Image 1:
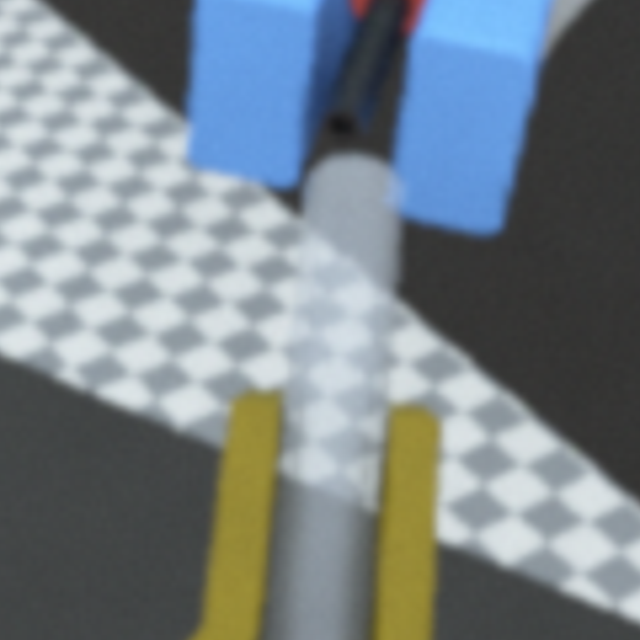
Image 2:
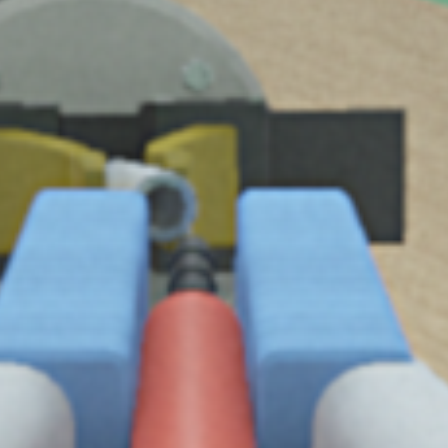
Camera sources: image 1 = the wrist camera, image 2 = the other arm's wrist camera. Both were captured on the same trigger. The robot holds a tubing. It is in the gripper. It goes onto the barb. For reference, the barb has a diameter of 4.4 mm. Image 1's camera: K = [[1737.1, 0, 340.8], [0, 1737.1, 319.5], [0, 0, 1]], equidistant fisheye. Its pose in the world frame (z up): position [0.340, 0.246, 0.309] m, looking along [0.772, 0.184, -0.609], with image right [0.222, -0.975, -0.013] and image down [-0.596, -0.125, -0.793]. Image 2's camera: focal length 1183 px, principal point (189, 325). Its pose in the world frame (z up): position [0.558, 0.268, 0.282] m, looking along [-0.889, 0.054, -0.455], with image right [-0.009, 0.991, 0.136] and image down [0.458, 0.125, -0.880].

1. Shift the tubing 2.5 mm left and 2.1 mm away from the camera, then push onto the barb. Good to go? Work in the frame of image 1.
Not yet. Tilt the tubing's tail end 12 deg left and 12 deg toward the camera, pivoting on its leading end. Then make that move, and slide it straight on.
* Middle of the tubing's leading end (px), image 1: (355, 182)
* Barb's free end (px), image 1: (341, 126)
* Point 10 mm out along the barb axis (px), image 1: (312, 200)
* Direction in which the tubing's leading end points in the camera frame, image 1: [0.08, -0.83, 0.55]
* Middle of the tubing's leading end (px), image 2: (163, 207)
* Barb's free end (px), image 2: (192, 252)
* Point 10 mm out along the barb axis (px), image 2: (191, 218)
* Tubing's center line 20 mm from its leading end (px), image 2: (138, 196)
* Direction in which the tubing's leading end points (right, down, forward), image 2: [0.17, 0.16, -0.97]
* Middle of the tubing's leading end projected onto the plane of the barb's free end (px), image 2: (161, 236)
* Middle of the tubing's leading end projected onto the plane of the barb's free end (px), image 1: (379, 117)
